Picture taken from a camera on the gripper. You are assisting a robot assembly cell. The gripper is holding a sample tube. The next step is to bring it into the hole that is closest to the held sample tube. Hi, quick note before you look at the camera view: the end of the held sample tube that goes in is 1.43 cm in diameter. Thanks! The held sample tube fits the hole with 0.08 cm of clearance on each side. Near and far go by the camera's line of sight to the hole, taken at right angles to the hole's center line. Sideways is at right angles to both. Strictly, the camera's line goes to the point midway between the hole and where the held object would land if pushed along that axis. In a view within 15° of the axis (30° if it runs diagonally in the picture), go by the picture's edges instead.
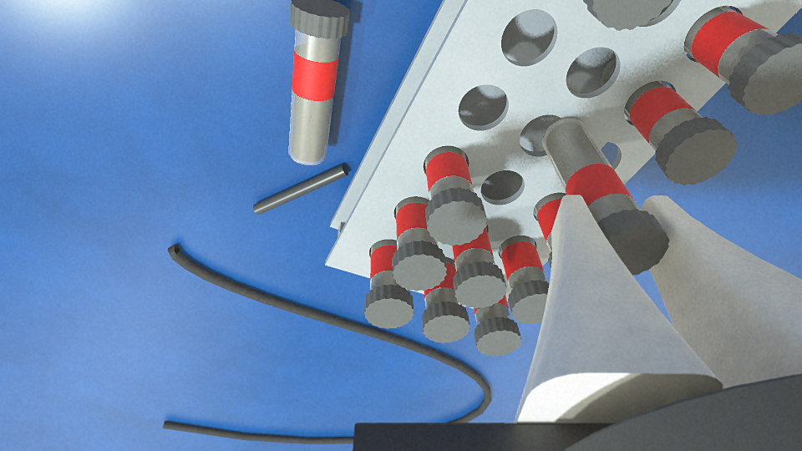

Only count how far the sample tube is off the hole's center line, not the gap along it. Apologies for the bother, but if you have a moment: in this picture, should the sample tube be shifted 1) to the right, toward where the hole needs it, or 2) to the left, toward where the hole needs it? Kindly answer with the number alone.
2

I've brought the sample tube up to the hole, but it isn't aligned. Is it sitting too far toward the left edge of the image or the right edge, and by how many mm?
The right edge, 5 mm
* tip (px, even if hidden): (563, 135)
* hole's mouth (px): (543, 136)
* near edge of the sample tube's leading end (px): (555, 121)
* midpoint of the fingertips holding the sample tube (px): (606, 213)
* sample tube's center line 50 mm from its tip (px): (622, 239)
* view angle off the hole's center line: 36 degrees
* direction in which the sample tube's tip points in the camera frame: [-0.03, -0.67, 0.74]

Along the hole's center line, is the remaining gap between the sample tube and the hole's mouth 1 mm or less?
yes
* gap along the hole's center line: 0 mm
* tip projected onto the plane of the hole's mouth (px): (563, 135)
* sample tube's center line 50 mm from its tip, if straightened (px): (622, 239)
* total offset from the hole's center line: 7 mm
